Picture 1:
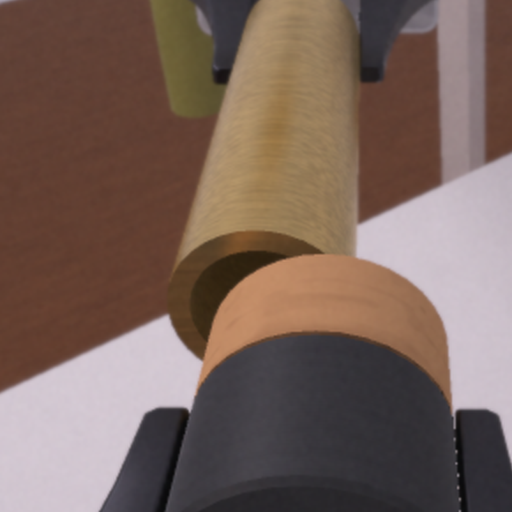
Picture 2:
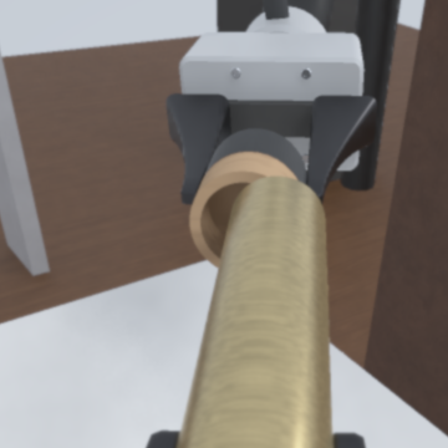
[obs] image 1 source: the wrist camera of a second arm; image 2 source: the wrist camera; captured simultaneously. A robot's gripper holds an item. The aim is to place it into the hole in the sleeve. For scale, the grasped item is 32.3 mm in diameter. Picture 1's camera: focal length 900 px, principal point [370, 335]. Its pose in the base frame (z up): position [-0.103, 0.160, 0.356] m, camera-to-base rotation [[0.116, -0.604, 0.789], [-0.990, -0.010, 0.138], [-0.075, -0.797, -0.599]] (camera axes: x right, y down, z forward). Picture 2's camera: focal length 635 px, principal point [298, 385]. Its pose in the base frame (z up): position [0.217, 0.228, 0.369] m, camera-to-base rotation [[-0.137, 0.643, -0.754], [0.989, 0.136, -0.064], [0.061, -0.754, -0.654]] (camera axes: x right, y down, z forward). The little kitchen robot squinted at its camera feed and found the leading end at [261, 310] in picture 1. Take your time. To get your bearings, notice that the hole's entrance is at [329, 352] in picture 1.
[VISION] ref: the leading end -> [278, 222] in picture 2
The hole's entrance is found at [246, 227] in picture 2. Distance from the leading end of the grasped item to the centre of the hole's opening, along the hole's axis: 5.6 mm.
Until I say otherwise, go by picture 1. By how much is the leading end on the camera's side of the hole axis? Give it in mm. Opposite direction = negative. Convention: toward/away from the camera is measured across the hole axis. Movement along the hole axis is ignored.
3
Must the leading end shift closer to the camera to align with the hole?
no
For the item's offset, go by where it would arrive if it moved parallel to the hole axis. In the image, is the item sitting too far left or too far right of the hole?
Left
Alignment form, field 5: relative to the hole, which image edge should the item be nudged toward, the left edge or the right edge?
Right edge
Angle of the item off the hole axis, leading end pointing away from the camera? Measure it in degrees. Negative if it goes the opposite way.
-1
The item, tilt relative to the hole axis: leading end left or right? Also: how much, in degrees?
right, 1°
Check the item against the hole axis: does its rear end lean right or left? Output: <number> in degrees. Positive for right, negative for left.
-1
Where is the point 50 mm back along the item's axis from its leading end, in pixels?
[282, 171]
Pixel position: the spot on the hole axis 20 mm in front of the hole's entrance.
[335, 283]
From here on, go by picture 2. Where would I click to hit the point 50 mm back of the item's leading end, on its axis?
[270, 300]
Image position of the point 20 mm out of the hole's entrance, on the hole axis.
[239, 253]
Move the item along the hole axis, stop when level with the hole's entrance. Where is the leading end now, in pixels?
[279, 215]
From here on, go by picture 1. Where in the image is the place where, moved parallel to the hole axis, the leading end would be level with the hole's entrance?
[258, 331]
